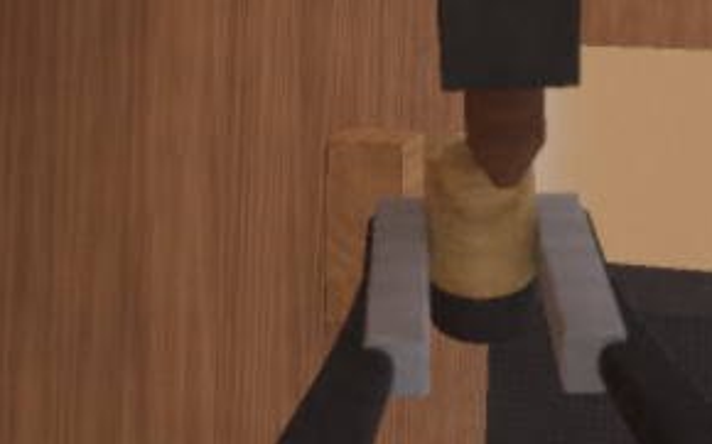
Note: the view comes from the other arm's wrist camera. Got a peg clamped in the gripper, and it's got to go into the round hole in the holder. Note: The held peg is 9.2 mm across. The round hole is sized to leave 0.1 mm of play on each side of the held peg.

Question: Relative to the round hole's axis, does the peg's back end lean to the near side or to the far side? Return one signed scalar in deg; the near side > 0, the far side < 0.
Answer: -1

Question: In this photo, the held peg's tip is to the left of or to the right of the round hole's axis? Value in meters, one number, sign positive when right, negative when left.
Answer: 0.0032

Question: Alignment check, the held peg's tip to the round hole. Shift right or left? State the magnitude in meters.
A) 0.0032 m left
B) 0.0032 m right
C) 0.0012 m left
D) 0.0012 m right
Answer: A

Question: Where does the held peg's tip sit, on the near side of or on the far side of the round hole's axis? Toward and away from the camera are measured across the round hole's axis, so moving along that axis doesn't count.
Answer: near side

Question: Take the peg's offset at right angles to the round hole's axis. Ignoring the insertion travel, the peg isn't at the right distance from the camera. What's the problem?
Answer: It's too close to the camera.

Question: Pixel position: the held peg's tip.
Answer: [505, 184]

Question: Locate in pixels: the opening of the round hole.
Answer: [478, 148]

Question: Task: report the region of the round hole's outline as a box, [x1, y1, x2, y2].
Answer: [441, 133, 516, 163]

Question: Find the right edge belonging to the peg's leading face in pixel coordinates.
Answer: [518, 184]

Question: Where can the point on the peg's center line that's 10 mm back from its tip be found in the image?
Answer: [504, 102]

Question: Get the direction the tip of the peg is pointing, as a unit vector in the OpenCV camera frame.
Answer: [0.04, 0.96, 0.29]

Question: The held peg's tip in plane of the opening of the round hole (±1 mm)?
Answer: yes

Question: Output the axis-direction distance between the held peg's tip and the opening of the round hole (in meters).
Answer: 0.0002 m

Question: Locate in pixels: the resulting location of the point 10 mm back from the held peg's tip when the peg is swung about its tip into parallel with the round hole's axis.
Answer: [504, 103]

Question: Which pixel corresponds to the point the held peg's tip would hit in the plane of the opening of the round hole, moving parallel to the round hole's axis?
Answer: [505, 185]

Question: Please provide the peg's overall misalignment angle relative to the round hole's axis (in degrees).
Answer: 1°
